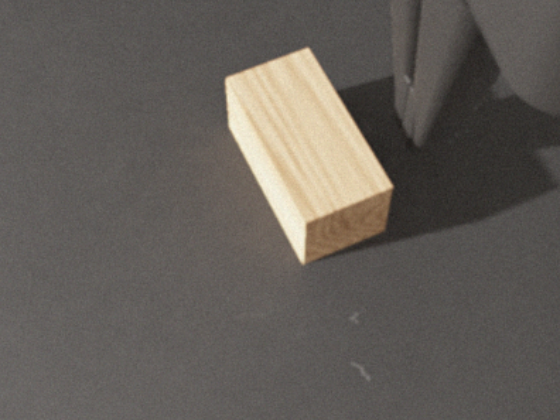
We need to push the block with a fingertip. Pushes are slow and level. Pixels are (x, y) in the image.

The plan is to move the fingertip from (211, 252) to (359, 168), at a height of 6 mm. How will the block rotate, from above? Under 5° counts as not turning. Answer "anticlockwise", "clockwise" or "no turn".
anticlockwise
